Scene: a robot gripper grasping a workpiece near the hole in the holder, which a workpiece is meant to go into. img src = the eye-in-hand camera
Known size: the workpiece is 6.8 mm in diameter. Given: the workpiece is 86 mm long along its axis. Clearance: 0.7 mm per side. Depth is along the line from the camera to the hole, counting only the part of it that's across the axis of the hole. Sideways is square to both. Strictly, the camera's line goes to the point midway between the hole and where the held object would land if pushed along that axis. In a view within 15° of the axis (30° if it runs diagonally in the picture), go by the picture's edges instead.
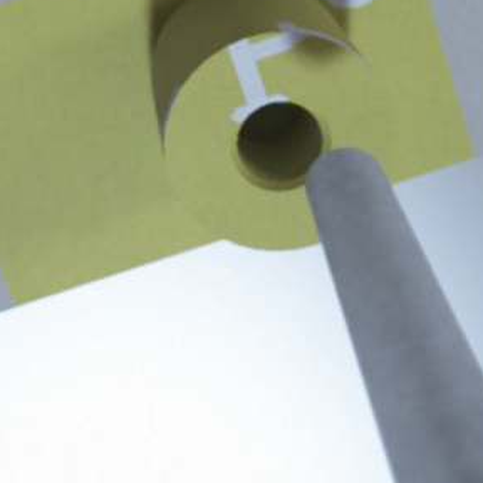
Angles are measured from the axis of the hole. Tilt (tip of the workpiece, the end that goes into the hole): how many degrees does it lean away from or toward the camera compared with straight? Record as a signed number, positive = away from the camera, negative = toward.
3.6°

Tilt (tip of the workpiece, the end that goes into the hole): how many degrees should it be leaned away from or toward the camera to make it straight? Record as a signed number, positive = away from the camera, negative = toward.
-3.6°

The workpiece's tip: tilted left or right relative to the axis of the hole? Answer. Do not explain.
Right

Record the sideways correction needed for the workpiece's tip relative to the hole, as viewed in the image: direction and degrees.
Left, 2.8°

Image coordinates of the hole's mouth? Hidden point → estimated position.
(280,144)

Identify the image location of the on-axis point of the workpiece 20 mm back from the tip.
(386,289)

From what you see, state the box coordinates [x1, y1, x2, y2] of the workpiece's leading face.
[305, 147, 386, 222]

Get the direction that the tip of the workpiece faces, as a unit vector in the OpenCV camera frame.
[0.07, -0.23, 0.97]

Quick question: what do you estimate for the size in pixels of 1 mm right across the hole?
10.8

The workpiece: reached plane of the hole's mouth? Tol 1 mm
No

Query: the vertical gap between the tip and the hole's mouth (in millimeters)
11.2

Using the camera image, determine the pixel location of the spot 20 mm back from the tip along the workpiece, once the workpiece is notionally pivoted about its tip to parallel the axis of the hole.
(407,299)

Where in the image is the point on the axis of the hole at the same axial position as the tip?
(302,192)

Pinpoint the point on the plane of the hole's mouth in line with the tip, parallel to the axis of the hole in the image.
(320,138)
